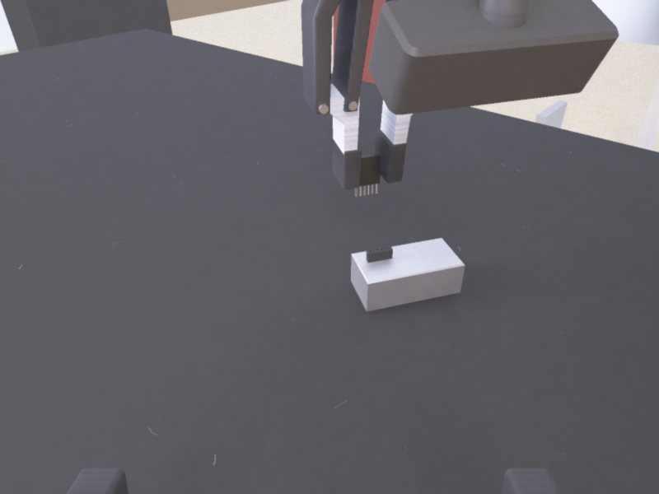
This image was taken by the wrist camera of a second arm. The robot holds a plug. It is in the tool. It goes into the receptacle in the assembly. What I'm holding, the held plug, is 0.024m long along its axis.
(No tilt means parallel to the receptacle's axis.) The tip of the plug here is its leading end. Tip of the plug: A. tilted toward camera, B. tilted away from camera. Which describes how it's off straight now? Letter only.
A

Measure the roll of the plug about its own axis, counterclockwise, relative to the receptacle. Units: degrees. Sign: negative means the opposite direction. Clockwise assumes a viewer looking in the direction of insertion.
1.2

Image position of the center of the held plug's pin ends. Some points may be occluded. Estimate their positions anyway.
(366, 194)

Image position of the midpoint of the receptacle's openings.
(379, 249)

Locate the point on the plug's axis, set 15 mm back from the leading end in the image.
(366, 171)

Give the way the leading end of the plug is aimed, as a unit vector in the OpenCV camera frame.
[0.04, 0.87, 0.49]

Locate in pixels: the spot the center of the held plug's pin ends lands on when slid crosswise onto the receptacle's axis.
(382, 197)

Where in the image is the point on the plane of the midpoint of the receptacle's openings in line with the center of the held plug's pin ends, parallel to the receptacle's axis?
(364, 246)
